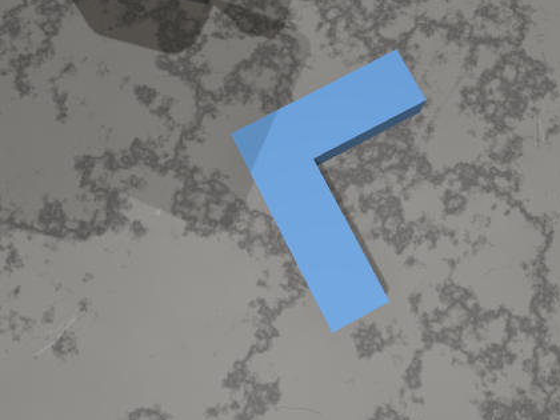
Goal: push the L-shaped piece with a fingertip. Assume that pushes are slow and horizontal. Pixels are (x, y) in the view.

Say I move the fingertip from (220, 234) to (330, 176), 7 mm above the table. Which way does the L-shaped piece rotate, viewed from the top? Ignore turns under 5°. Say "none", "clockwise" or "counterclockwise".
none
